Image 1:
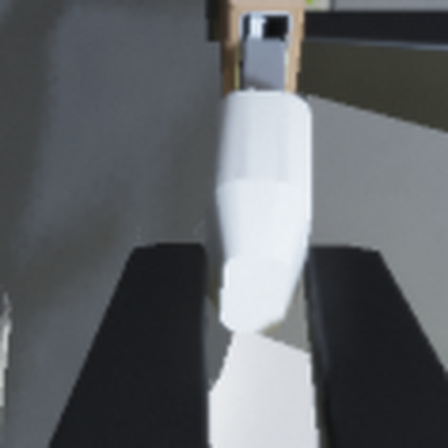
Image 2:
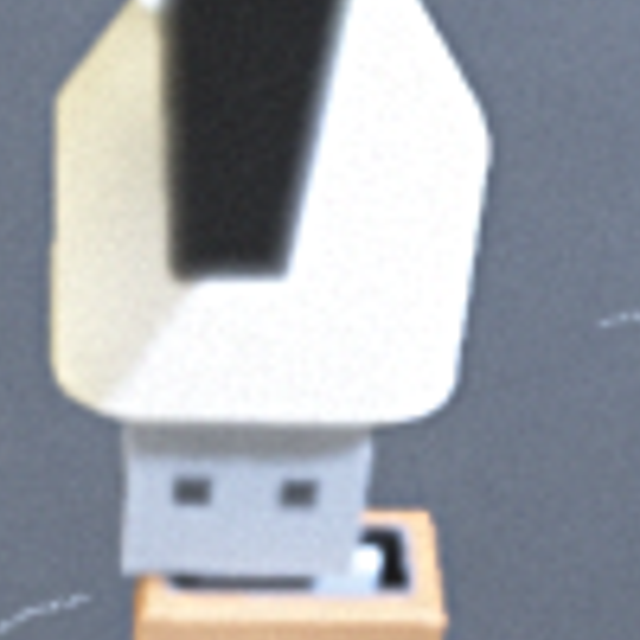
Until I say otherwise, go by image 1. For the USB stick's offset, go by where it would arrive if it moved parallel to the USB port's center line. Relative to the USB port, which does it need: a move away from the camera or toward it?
toward
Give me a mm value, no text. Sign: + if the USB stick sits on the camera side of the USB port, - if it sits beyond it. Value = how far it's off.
-2.7
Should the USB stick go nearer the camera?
Yes
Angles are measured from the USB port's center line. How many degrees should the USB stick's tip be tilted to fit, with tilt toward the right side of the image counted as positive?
-4.1°
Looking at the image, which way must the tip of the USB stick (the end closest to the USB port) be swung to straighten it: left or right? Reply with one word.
left
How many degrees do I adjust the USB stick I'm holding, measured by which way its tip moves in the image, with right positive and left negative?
-4.1°
